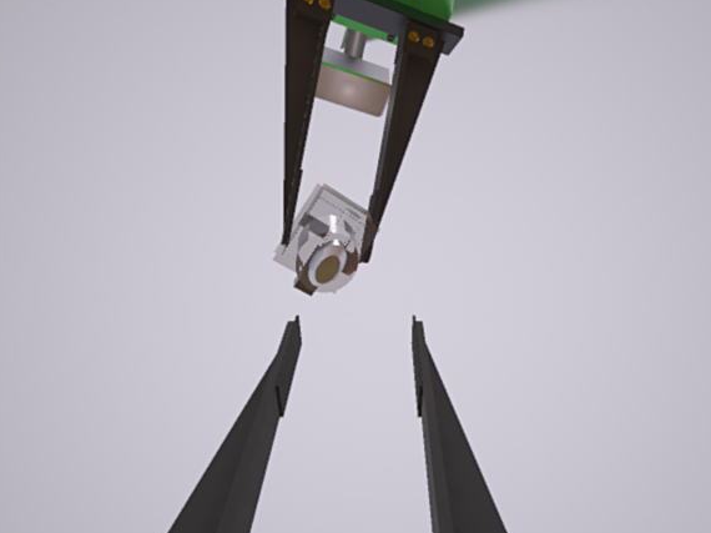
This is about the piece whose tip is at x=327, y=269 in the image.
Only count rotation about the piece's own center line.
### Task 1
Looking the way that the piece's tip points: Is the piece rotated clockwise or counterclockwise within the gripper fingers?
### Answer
counterclockwise
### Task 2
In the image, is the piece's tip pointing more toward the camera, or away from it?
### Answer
toward
